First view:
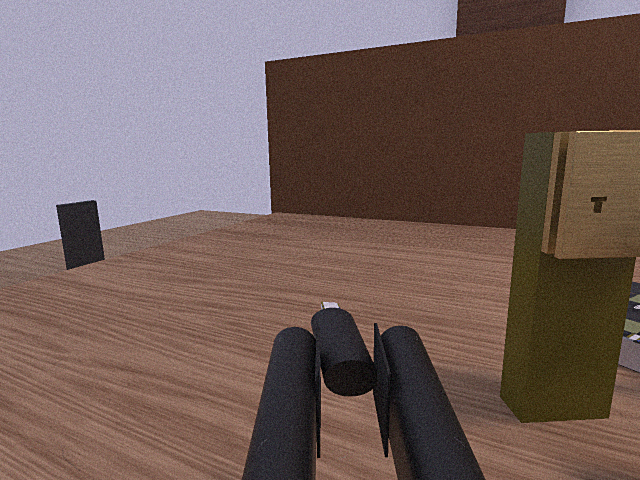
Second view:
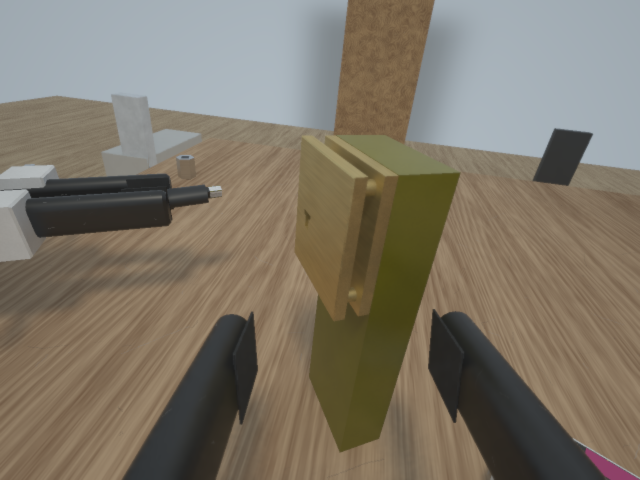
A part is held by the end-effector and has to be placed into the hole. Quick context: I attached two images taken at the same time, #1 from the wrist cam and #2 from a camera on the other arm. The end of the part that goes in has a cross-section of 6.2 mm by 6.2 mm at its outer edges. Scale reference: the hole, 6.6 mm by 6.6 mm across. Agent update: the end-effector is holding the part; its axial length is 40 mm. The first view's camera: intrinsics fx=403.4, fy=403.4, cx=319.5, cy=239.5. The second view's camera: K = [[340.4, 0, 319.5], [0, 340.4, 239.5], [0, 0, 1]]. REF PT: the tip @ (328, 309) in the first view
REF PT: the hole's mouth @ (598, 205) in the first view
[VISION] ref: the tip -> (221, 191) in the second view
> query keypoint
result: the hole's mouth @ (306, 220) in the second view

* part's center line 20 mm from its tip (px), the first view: (338, 338)
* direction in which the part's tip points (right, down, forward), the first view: [-0.13, -0.28, 0.95]
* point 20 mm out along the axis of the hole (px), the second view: (254, 225)
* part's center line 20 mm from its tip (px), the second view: (189, 195)
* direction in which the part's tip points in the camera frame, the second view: [0.91, -0.19, 0.38]
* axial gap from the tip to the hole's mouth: 20 mm
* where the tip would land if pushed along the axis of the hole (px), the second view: (251, 190)
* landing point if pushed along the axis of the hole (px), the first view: (324, 290)
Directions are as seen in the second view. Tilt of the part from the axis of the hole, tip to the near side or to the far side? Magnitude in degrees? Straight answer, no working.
3° to the far side
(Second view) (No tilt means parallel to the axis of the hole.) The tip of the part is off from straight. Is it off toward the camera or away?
away
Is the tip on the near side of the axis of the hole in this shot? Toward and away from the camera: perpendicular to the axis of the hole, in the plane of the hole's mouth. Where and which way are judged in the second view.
no
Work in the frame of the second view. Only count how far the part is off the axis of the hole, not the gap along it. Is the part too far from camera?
Yes
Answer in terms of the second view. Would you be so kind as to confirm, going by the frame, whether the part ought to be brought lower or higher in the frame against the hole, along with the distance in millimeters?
Lower, 16 mm
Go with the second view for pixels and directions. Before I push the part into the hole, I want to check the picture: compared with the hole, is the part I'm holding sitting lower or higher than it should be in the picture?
higher
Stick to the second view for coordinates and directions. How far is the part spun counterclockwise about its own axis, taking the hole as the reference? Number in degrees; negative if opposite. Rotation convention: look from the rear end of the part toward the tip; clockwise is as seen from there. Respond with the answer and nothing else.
-9
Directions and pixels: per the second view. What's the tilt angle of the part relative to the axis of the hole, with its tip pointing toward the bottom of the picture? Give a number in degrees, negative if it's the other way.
-5
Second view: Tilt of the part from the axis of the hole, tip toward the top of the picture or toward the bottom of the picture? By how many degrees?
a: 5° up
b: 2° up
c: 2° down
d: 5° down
a
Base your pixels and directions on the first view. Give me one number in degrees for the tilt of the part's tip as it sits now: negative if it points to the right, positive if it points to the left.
+4°
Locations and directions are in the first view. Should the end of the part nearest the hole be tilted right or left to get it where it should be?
right
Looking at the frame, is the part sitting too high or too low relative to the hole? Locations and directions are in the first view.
Too low
